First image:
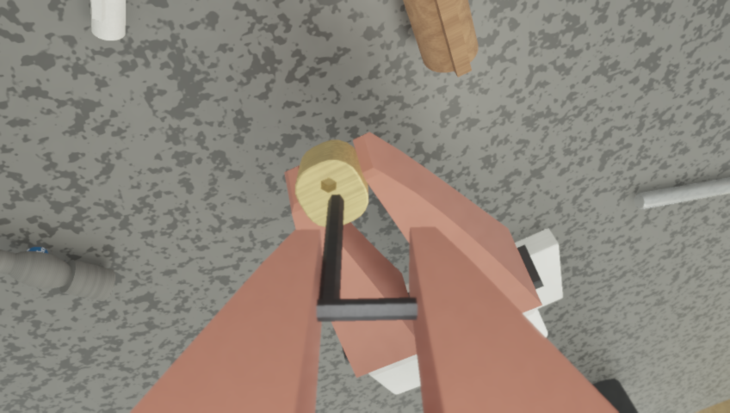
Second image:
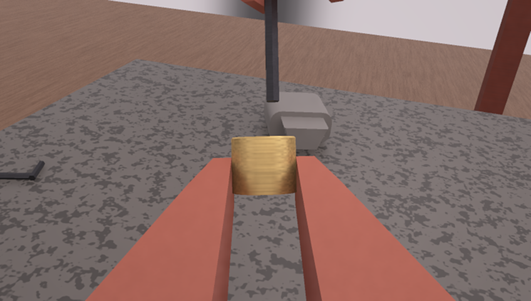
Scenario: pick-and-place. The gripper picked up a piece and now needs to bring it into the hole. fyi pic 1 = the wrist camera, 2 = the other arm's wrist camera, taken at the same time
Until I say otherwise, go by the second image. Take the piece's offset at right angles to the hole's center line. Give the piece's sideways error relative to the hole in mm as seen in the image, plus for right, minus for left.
+3 mm
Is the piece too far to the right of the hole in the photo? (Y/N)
Y
